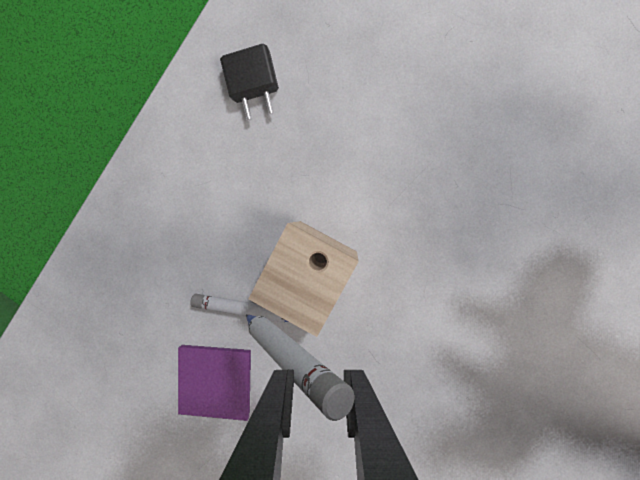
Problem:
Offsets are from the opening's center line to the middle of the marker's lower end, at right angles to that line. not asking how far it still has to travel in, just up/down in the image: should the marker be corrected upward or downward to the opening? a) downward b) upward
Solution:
b
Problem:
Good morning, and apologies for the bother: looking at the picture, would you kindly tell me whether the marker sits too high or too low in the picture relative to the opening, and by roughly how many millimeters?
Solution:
Too low, by 28 mm
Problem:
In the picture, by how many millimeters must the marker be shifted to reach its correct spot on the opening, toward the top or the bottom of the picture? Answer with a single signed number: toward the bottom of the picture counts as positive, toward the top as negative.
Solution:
-28 mm
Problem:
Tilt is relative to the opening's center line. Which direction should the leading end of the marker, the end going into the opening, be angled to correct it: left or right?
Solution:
right
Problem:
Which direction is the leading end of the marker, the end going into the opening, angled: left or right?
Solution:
left
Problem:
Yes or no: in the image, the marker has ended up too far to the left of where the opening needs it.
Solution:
Yes
